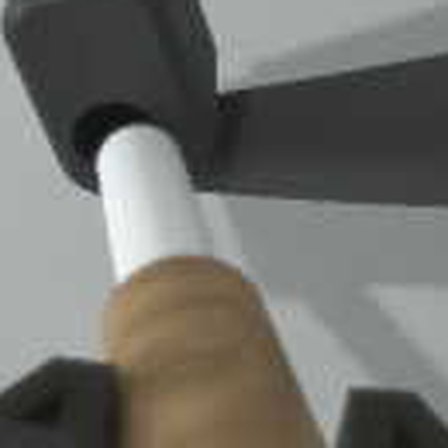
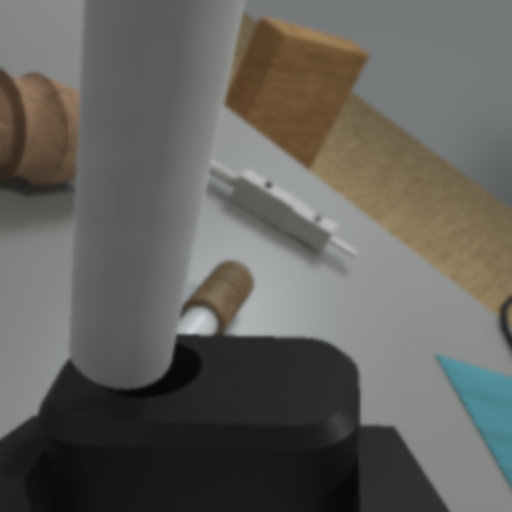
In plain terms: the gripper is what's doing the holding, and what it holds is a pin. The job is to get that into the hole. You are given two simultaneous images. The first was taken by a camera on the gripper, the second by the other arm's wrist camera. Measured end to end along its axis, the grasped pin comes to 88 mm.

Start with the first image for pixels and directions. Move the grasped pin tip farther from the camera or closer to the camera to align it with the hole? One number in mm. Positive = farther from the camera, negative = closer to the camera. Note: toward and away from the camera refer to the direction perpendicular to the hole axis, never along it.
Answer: -1.0
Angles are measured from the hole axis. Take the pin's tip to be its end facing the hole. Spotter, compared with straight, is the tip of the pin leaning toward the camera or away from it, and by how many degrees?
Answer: Away from the camera, 20.8°
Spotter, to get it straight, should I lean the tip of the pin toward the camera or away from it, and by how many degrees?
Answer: Toward the camera, 20.8°
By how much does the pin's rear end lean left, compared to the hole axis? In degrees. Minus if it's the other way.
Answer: -6.2
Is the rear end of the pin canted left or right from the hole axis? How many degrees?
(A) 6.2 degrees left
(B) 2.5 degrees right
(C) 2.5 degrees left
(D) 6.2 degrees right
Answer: D
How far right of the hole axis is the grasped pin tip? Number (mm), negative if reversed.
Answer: 3.2
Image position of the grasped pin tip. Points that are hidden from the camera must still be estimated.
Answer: (139, 161)
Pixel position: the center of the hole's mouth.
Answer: (116, 138)
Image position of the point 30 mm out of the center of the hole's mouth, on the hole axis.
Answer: (97, 294)
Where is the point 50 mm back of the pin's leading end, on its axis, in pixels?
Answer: (183, 325)
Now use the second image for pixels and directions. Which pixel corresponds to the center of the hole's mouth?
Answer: (149, 367)
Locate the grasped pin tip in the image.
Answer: (120, 356)
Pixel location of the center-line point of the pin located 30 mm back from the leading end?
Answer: (151, 109)
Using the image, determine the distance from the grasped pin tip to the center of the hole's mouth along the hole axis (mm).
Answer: 3.1 mm
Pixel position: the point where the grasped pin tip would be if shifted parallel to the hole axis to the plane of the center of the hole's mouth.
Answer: (124, 379)
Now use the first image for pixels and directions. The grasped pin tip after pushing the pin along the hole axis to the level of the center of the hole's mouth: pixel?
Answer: (140, 147)
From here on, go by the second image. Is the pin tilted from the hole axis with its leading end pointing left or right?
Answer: Left
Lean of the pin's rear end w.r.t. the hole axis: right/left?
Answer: Right
